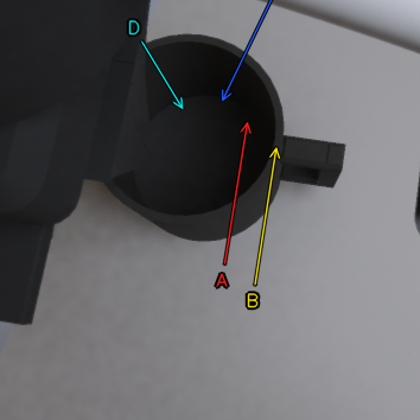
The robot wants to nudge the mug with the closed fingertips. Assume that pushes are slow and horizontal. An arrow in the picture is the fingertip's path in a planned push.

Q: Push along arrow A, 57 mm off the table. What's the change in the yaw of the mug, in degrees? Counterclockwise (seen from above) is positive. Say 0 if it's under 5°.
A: 39
